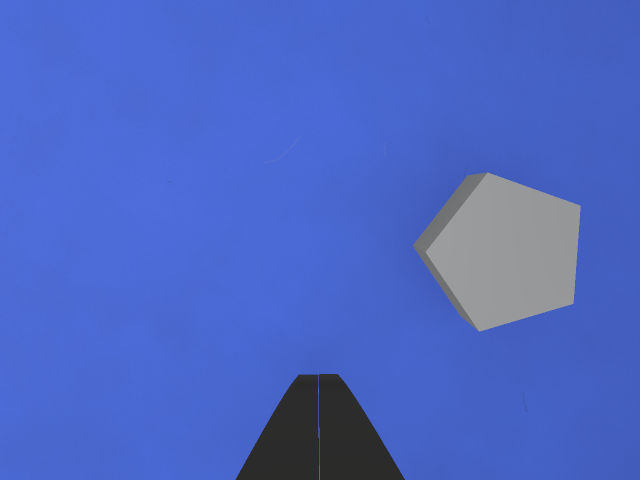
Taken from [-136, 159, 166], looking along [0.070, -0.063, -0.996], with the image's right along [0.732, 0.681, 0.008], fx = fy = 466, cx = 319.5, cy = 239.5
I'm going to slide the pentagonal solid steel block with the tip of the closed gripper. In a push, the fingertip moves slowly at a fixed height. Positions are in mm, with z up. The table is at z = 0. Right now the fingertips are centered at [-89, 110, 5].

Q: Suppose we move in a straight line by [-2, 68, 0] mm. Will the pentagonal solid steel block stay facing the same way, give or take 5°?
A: No.
